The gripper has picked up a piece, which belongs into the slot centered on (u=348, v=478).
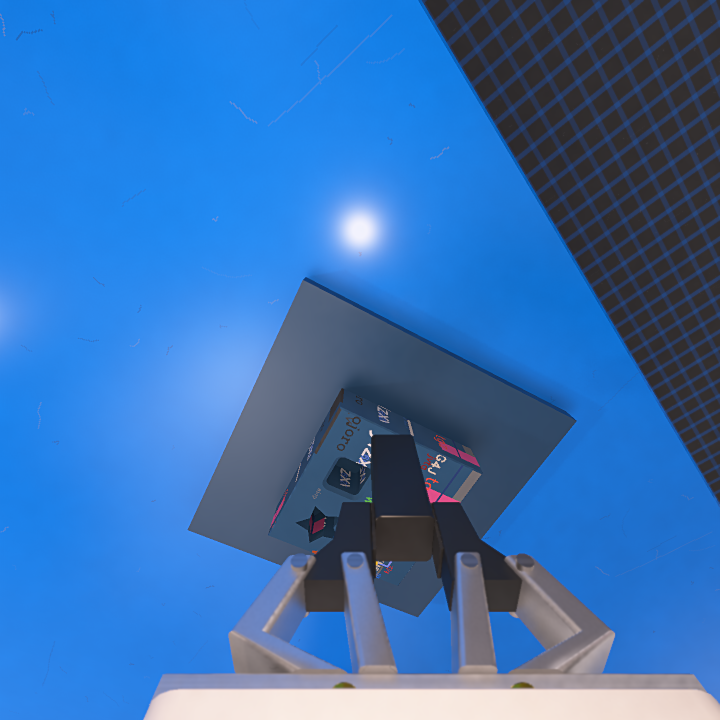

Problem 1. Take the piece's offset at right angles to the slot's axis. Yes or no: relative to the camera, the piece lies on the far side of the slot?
No

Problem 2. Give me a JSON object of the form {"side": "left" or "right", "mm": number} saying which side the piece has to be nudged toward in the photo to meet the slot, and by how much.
{"side": "left", "mm": 21.3}

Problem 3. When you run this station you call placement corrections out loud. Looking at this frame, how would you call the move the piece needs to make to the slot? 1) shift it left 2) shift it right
1

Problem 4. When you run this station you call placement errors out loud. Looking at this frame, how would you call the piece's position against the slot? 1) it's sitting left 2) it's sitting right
2

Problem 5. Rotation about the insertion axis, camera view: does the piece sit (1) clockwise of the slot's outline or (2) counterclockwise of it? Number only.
2
